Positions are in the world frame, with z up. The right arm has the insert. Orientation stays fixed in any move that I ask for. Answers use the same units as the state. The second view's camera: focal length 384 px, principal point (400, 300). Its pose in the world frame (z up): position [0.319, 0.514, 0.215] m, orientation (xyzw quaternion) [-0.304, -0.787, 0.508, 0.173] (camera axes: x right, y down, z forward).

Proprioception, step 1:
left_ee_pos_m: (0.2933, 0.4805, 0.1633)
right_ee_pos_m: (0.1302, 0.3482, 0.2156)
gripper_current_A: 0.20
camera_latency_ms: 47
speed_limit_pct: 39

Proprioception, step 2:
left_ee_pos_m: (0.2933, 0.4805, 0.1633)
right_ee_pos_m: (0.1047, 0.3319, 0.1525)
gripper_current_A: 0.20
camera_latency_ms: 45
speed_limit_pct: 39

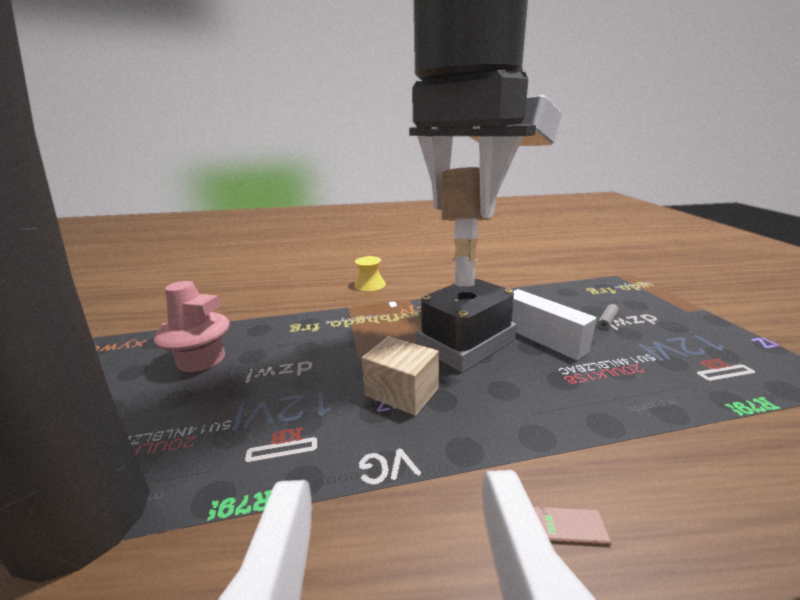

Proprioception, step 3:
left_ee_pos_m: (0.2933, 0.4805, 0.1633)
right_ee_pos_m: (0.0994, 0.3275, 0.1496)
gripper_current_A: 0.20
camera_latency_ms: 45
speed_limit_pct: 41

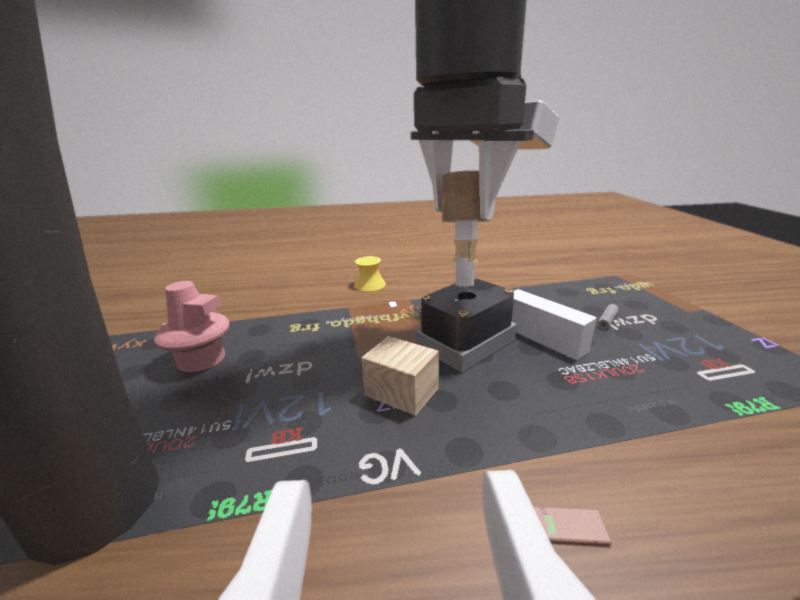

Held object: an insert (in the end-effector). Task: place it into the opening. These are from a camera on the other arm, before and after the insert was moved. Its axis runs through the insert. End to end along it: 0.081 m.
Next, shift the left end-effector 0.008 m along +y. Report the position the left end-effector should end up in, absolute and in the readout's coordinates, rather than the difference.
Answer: (0.2933, 0.4885, 0.1633)

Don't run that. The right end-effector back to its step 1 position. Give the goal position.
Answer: (0.1302, 0.3482, 0.2156)
